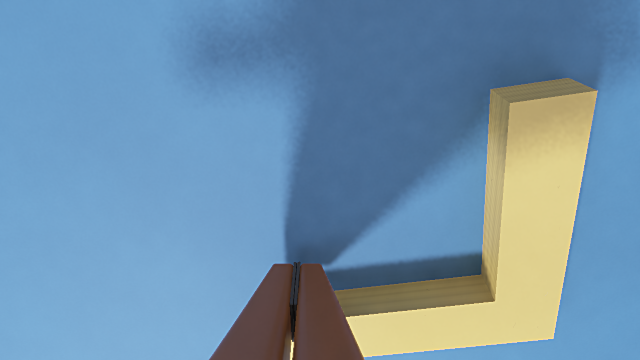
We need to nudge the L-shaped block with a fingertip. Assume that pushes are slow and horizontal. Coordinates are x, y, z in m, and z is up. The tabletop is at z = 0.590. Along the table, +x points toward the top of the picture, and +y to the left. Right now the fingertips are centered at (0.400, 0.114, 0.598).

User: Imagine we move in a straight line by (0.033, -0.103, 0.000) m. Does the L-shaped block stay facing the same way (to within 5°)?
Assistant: No.

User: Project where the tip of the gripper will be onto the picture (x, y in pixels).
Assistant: (639, 196)

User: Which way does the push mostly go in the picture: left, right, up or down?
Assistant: right

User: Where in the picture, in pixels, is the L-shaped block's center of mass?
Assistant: (453, 274)

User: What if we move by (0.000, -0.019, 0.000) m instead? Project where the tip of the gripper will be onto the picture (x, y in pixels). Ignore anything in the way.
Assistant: (354, 280)
